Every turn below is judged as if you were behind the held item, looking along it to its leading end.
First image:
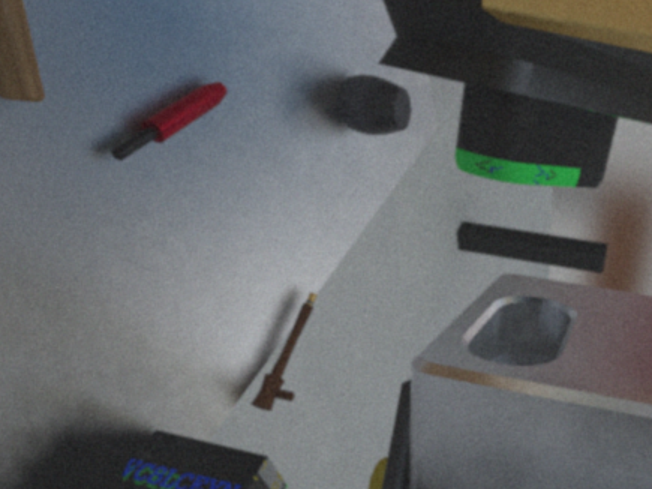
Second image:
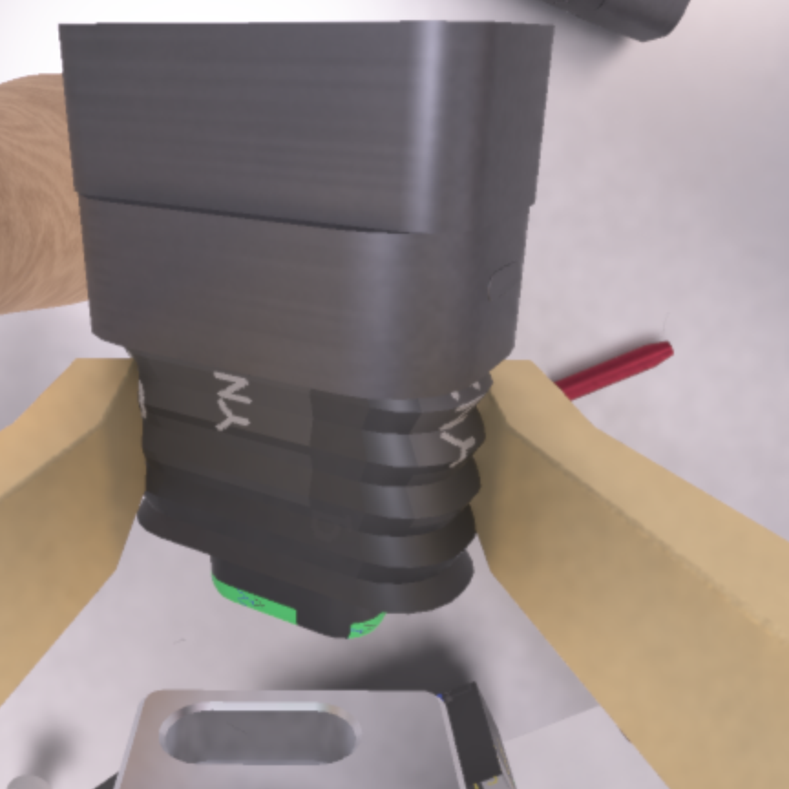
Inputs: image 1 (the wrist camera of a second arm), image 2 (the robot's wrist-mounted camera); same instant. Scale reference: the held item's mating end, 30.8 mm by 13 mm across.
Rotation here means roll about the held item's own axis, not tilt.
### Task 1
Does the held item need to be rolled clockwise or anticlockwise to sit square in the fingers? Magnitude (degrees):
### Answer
anticlockwise, 31.0 degrees
